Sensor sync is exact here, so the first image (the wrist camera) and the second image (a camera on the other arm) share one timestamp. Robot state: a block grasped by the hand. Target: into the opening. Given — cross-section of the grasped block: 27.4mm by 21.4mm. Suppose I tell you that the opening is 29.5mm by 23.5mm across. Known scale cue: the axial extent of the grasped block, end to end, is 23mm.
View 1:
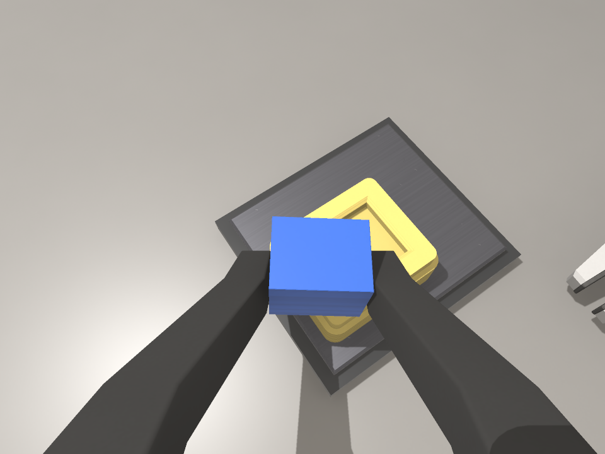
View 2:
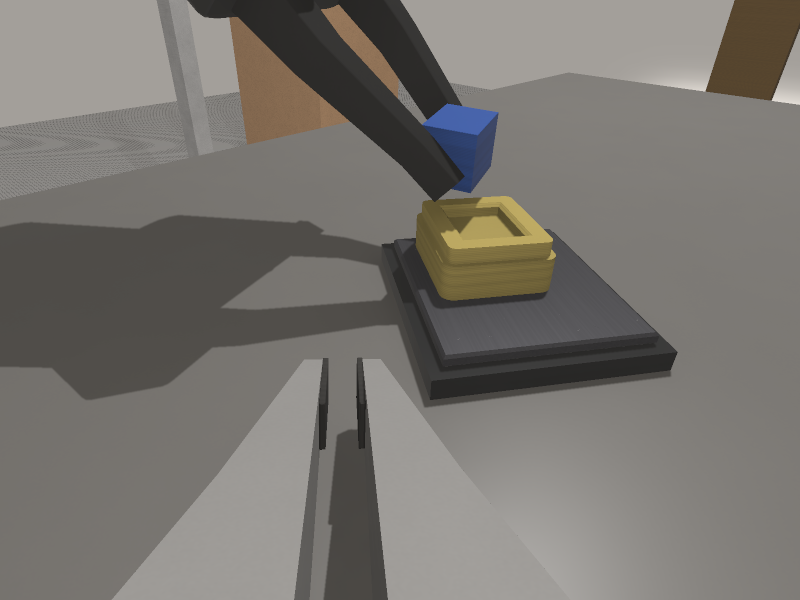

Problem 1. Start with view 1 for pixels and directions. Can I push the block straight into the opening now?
No. Tilt the block's rear end 5° to the left and 3° nearer to the camera, pivoting on its leading end. Roll it 35° anticlockwise, as seen from its rear end. Move the block 12 mm to the right and 18 mm further from the camera. Then push it straight in.
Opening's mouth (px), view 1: (354, 246)
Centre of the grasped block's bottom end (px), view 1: (314, 282)
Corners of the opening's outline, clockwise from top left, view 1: (300, 243), (367, 200), (408, 249), (340, 296)
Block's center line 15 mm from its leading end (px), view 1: (318, 263)
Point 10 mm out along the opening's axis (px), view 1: (356, 234)
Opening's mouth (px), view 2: (483, 219)
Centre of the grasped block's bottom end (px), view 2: (455, 174)
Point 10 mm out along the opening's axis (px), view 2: (486, 194)
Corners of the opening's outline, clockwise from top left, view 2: (443, 206), (498, 203), (527, 234), (465, 238)
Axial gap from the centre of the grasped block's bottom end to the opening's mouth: 11 mm
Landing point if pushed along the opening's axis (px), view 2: (453, 200)
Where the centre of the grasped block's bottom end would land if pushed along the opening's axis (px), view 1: (314, 292)
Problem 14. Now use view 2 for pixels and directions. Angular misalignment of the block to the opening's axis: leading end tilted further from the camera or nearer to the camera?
Further
